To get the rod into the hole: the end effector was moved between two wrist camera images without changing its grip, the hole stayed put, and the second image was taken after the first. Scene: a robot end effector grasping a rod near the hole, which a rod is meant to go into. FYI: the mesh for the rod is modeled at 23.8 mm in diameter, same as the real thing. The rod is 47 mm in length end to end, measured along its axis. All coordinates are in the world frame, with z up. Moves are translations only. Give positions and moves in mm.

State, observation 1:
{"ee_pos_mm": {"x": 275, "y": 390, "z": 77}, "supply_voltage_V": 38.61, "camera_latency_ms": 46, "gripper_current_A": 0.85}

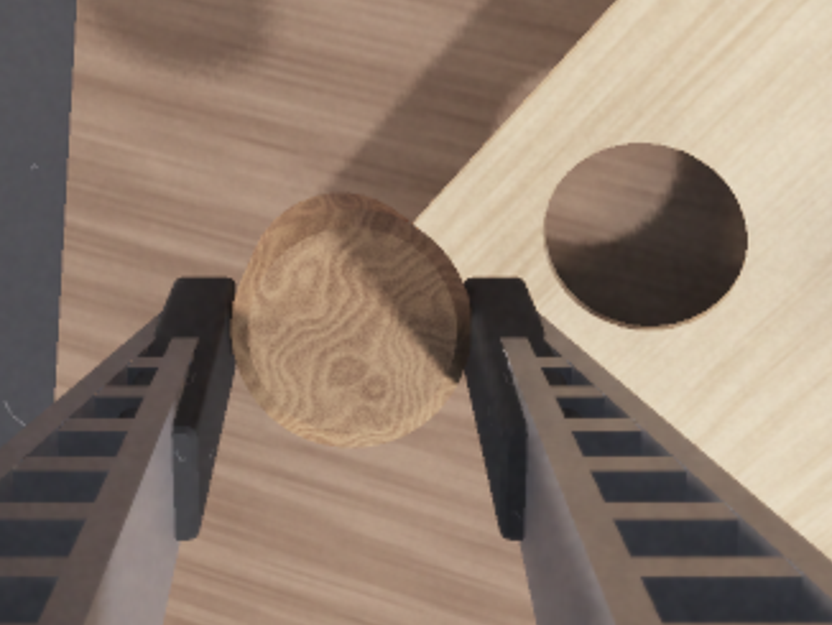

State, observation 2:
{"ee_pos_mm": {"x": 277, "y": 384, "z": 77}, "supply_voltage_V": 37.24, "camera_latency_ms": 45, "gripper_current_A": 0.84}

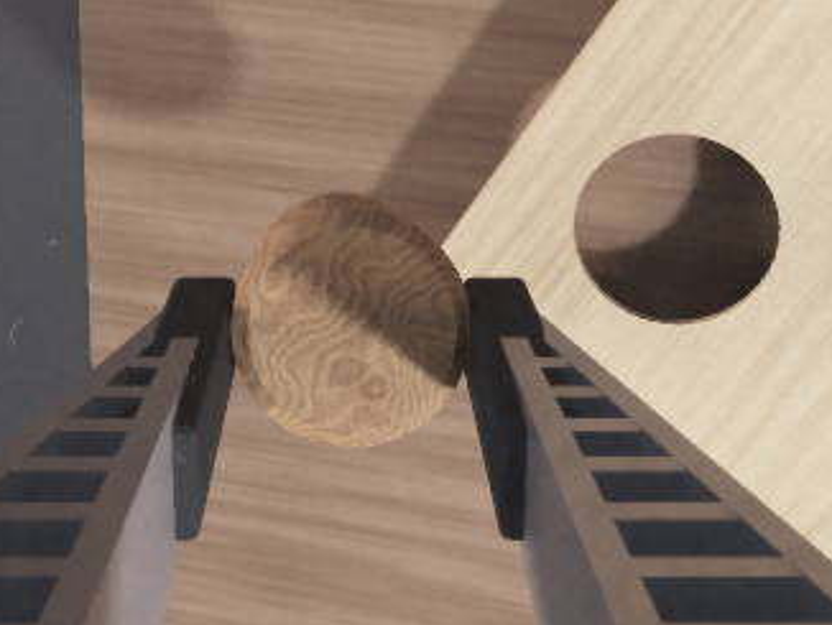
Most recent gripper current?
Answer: 0.84 A
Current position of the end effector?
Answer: {"x": 277, "y": 384, "z": 77}
